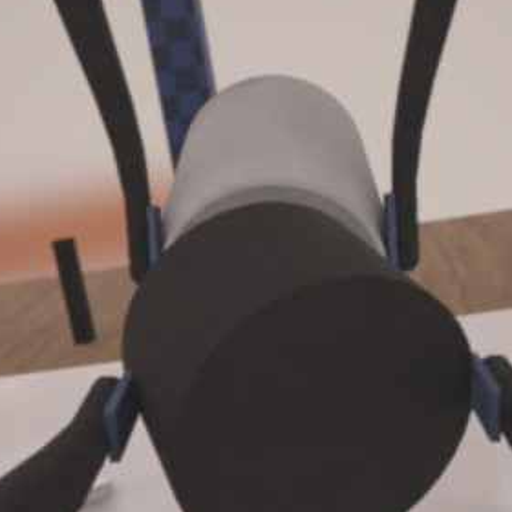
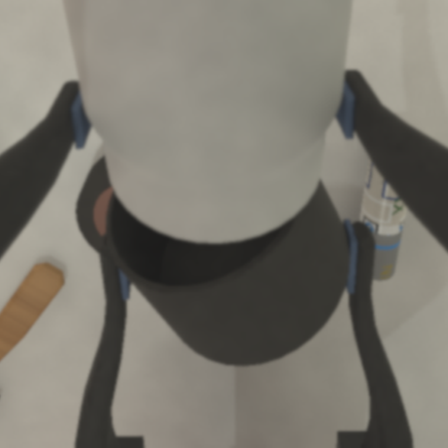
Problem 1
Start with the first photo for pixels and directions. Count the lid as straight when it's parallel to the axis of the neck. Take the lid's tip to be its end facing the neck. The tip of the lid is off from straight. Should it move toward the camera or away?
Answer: toward
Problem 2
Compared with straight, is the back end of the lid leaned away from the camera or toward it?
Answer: Toward the camera
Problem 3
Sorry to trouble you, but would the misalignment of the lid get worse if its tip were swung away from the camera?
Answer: Yes
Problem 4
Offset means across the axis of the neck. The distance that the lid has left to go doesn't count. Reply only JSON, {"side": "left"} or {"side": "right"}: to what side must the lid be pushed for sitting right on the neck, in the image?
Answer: {"side": "right"}
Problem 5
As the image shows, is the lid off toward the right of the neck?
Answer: No
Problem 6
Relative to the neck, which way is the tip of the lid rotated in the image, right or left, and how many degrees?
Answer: Left, 21 degrees
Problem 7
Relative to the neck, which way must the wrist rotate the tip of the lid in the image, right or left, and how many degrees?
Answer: Right, 21 degrees
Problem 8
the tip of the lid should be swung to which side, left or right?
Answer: right
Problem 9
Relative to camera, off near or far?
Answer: Far
